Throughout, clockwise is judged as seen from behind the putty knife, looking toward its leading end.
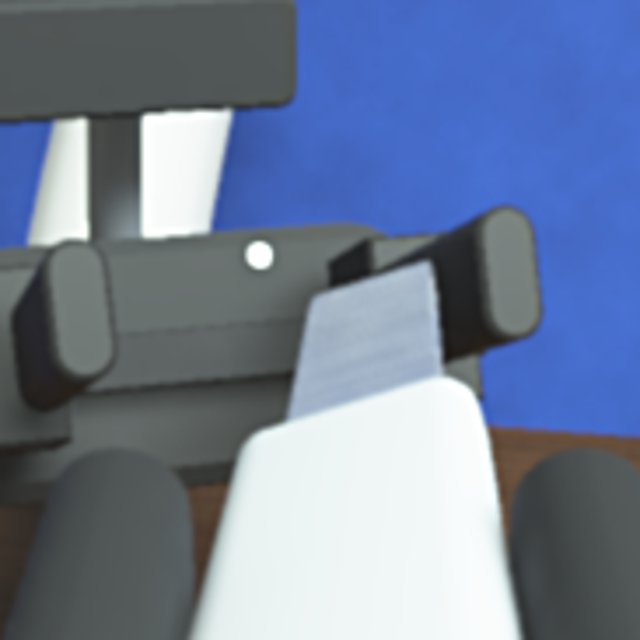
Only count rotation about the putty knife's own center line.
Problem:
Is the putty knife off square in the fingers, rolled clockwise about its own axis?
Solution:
No
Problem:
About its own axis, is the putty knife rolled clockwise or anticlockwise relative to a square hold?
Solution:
Anticlockwise
